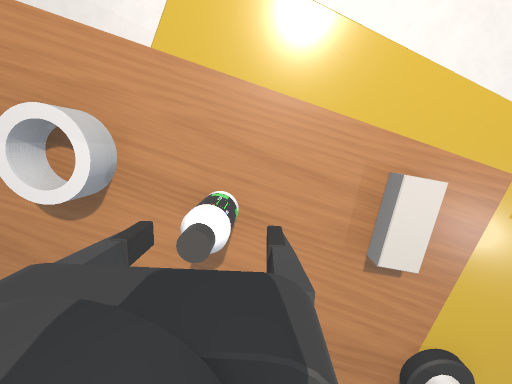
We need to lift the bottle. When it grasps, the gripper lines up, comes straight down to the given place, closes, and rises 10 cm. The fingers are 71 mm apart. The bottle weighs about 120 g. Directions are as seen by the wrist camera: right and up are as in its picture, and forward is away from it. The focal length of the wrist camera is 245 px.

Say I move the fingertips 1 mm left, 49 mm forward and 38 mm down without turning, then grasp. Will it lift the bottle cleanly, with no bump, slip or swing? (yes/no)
no
